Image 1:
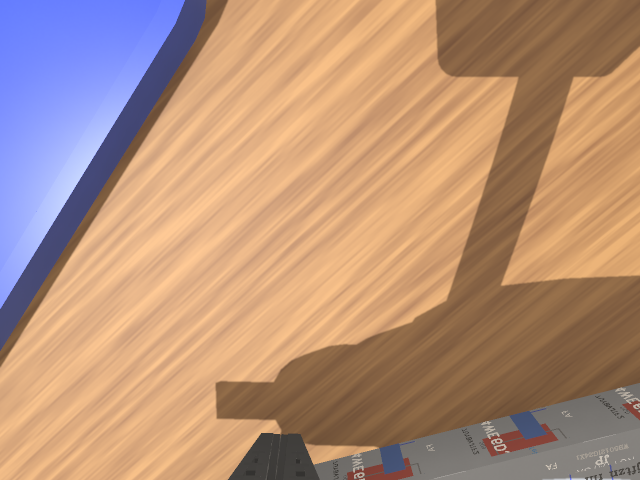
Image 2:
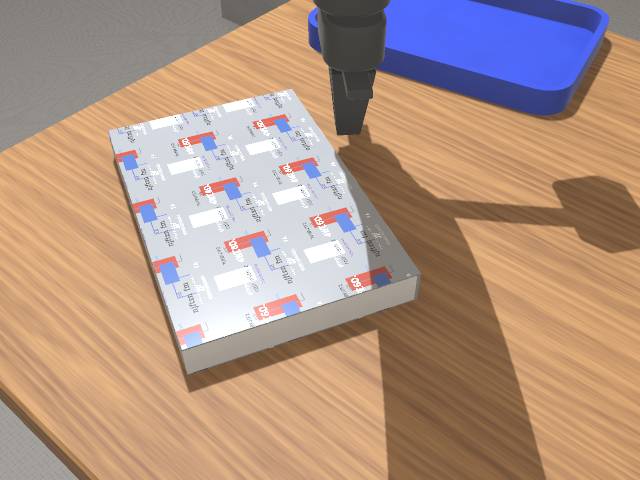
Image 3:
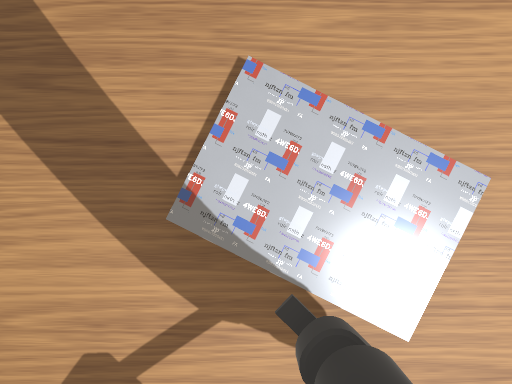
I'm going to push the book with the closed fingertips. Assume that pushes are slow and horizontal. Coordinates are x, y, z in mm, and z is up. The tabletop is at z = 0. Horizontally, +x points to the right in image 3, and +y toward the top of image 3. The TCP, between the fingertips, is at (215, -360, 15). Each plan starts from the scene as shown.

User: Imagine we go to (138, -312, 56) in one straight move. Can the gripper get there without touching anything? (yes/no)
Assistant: yes

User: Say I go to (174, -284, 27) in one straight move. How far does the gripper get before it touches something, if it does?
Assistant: About 18 mm

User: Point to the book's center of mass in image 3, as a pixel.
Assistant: (326, 198)
